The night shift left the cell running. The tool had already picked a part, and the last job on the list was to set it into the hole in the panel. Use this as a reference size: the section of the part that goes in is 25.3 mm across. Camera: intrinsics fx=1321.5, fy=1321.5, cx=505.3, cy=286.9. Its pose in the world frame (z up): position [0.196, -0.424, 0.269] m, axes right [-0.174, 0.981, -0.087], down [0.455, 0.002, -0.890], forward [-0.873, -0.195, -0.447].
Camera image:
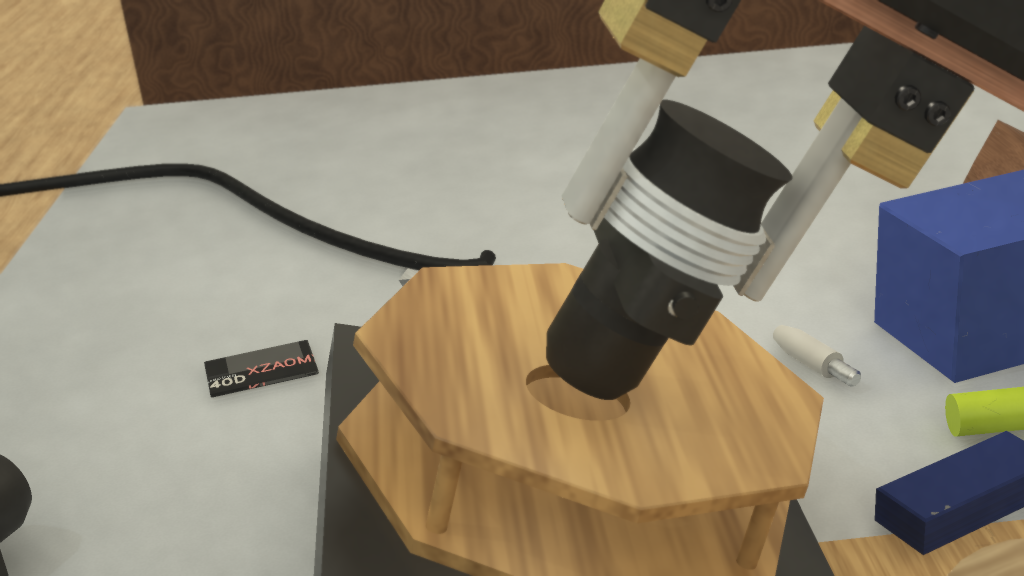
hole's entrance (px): [578, 391]
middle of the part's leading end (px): [582, 374]
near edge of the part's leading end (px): [579, 390]
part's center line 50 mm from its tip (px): [689, 199]
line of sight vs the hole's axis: 61.8 degrees
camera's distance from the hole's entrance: 32.0 cm
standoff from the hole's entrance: 5 mm
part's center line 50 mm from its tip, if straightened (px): [633, 182]
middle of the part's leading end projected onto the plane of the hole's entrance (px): [578, 391]
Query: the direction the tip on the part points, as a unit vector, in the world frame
[0.15, -0.52, -0.84]
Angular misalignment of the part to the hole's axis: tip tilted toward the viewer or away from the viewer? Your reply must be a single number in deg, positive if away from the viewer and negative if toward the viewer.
-4.7
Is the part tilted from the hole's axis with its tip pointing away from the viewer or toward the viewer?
toward
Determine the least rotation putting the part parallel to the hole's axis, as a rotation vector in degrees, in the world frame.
[15, 5, 0]
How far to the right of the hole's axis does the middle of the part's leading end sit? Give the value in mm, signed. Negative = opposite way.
0
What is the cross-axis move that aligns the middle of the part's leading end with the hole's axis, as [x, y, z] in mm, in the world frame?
[-0.1, 0.0, 0.0]
